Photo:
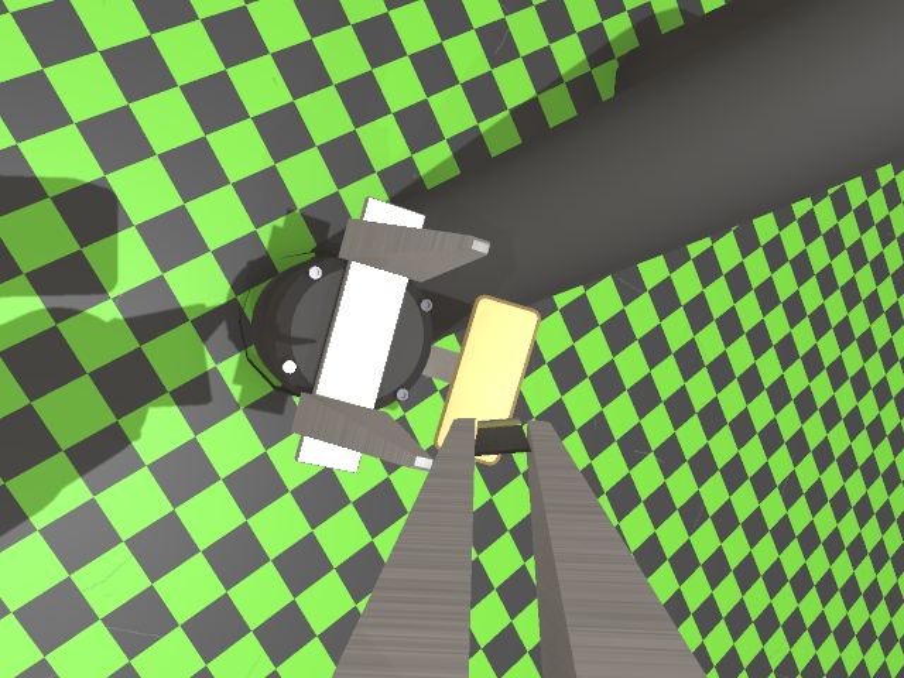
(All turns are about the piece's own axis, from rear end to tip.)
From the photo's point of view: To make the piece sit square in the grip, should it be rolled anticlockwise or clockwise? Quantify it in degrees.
clockwise, 7°
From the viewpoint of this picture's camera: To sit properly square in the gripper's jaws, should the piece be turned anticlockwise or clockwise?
clockwise
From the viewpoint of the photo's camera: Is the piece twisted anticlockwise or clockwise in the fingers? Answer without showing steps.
anticlockwise
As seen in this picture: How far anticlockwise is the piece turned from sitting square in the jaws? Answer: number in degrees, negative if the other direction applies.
7
